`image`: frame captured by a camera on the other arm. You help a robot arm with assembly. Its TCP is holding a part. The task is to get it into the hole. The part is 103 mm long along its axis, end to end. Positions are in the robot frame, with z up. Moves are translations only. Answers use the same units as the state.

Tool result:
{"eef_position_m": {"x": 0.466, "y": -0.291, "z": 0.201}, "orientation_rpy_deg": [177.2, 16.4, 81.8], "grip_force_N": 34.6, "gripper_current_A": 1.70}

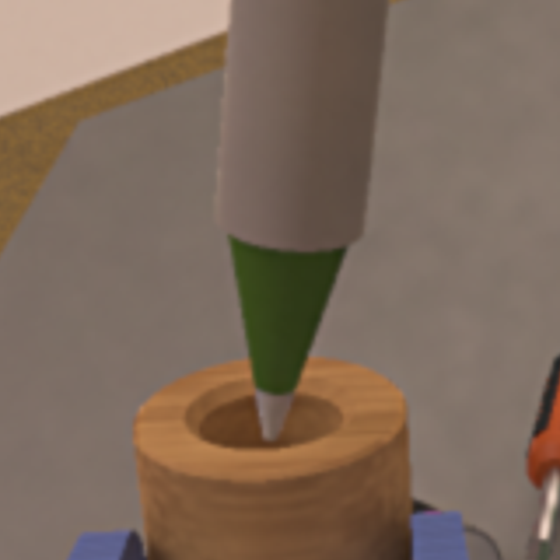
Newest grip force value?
34.6 N
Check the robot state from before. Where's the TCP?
{"x": 0.466, "y": -0.291, "z": 0.201}
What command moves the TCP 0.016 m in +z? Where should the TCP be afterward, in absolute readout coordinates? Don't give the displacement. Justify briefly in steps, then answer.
Now at {"x": 0.466, "y": -0.291, "z": 0.201}
Move by {"x": 0.000, "y": 0.000, "z": 0.016}
x: 0.466 + 0.000 = 0.466
y: -0.291 + 0.000 = -0.291
z: 0.201 + 0.016 = 0.217
Answer: {"x": 0.466, "y": -0.291, "z": 0.217}
